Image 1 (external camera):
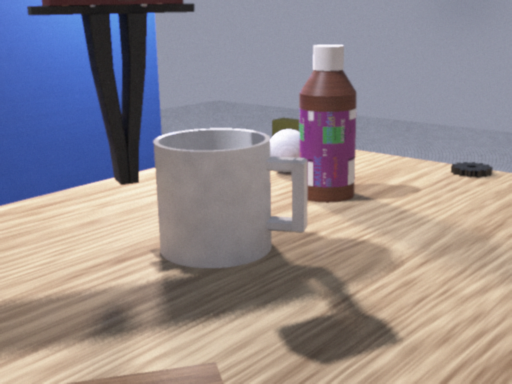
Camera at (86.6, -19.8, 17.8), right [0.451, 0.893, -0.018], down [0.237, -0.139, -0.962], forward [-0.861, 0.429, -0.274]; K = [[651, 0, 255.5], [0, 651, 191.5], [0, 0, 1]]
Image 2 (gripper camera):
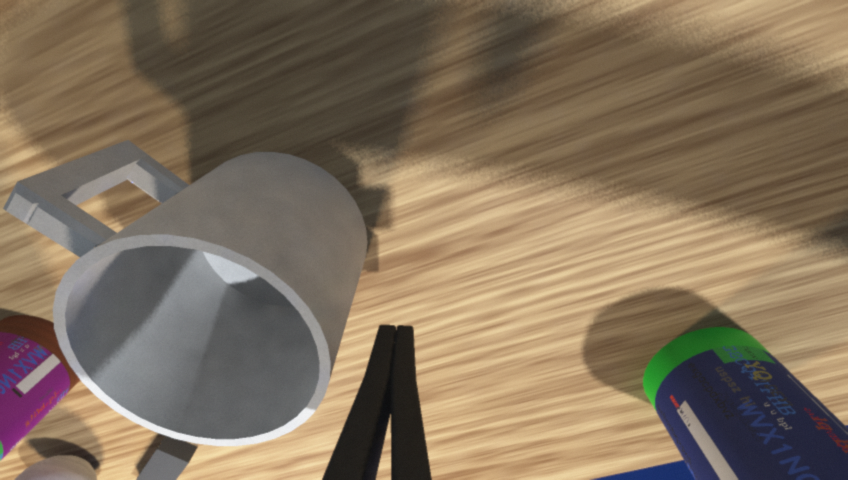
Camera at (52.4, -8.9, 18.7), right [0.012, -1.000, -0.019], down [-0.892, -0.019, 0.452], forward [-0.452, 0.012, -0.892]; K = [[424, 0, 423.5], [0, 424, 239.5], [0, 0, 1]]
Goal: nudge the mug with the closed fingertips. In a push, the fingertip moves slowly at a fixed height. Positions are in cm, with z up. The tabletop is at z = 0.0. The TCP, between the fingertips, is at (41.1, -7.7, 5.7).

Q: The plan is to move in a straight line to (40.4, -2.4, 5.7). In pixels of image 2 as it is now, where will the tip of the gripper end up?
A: (265, 355)

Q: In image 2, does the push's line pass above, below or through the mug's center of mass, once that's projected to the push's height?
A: Below it

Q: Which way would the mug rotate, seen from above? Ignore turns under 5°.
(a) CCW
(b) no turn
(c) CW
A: c

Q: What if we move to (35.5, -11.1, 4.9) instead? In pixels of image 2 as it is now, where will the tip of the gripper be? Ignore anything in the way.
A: (472, 428)
